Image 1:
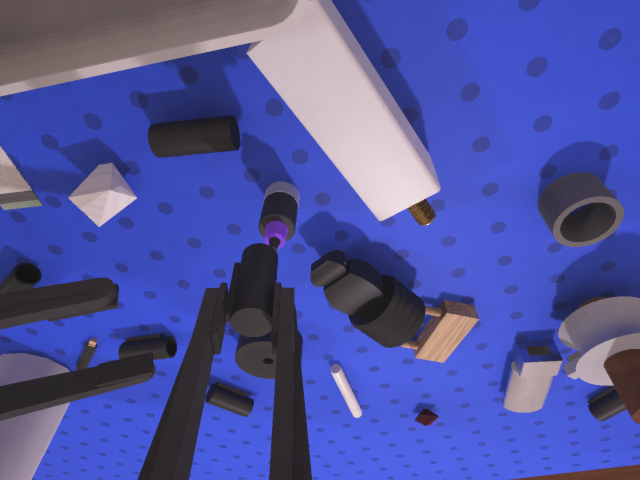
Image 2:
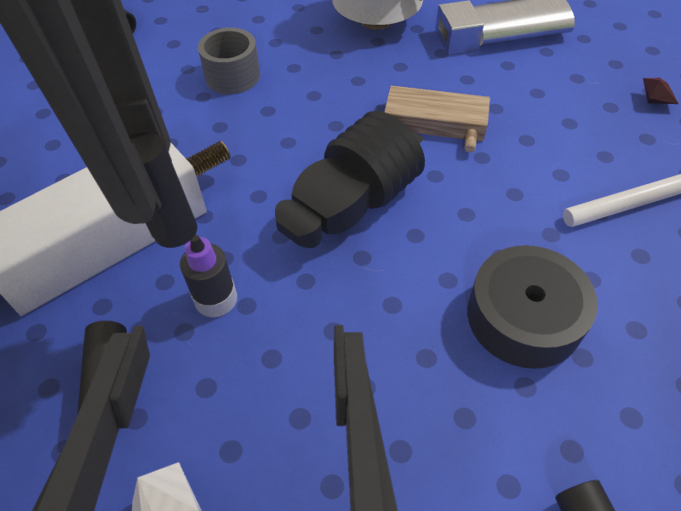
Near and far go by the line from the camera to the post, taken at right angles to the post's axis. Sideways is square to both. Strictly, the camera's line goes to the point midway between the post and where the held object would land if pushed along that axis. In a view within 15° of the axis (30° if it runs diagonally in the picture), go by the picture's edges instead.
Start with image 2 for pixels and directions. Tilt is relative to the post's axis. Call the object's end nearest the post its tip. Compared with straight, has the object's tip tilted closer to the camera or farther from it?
Closer to the camera.
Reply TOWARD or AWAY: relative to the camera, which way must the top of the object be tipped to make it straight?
TOWARD
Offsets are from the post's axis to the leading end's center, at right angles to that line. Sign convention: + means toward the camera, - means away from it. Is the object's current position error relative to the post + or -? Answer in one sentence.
The error is +.
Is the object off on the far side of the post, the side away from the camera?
No
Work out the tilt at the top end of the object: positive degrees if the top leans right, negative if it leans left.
-2°
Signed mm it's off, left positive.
5.2 mm
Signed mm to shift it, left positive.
-5.2 mm
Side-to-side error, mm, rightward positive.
-5.2 mm
